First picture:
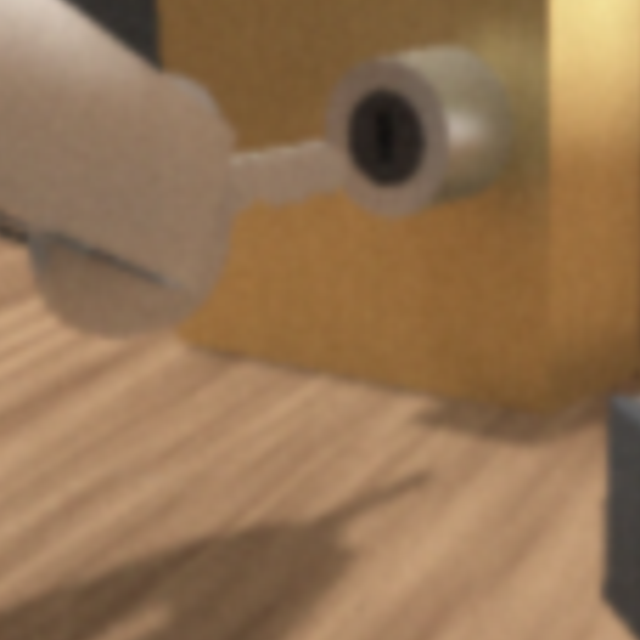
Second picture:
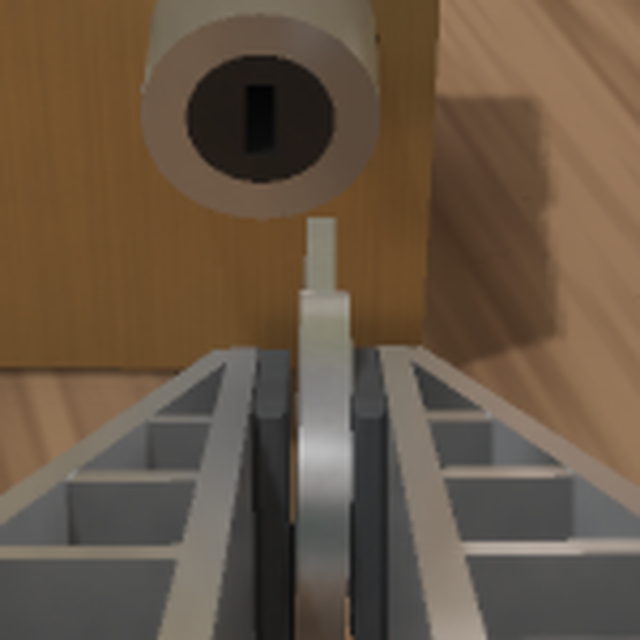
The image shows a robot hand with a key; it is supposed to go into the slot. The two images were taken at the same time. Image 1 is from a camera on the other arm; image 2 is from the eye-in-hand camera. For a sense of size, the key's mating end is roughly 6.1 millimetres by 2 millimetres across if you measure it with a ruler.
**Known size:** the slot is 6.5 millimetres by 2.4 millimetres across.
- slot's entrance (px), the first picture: (385, 138)
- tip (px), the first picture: (341, 167)
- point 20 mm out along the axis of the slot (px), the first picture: (278, 163)
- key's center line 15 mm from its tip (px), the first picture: (254, 183)
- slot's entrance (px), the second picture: (260, 120)
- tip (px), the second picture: (319, 230)
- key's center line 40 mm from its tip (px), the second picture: (319, 591)
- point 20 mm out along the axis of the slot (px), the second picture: (255, 263)
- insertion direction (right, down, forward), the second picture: [0.00, -0.61, 0.79]
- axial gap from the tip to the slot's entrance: 14.4 mm
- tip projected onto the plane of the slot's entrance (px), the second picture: (319, 130)
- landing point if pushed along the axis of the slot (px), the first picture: (416, 149)
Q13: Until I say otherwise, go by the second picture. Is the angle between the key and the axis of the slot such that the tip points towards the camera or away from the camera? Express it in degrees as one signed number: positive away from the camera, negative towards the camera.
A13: 1.8
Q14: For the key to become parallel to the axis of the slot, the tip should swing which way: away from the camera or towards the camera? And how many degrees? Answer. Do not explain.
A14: towards, 1.8°
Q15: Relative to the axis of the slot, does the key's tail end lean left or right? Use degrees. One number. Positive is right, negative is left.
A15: -0.3
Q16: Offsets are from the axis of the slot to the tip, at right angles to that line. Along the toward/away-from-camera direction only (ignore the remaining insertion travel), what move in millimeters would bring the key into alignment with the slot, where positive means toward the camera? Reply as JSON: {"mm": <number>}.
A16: {"mm": 0.9}
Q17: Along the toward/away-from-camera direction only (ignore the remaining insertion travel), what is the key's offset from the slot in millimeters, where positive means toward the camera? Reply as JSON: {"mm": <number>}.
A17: {"mm": -0.9}
